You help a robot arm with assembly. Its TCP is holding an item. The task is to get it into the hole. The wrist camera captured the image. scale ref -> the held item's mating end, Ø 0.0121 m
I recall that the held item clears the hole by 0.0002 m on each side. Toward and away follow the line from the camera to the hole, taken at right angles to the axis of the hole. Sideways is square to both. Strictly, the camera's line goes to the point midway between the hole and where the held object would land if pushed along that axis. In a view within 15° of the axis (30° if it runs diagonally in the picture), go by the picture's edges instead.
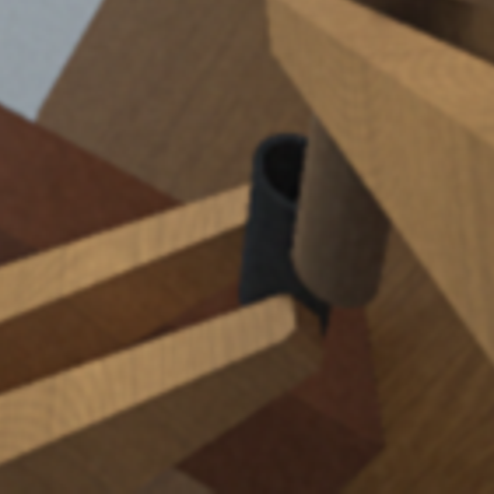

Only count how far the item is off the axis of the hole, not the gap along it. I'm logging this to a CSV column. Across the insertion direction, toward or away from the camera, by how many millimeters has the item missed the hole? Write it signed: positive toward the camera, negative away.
14.8
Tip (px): (335, 267)
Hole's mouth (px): (301, 172)
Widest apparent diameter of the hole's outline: 85 px
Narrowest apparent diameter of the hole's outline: 59 px
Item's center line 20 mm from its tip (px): (351, 173)
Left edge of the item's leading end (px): (293, 249)
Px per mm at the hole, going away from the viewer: 4.9
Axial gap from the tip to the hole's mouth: 0.5 mm
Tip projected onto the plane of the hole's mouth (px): (335, 269)
